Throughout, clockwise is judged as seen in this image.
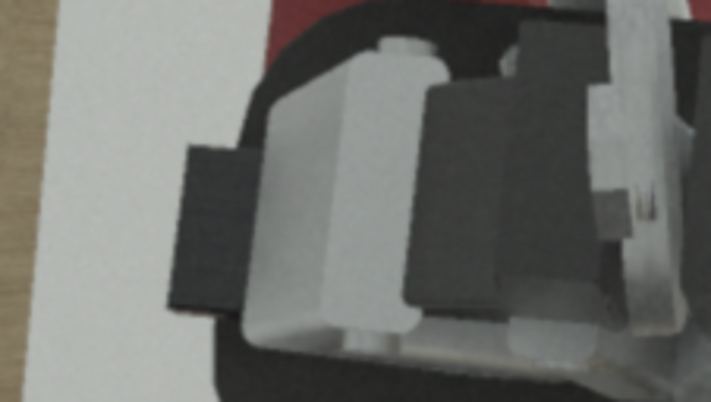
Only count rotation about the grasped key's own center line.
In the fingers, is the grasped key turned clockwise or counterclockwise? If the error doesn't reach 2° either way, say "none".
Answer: Counterclockwise
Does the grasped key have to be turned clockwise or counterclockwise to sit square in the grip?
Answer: Clockwise
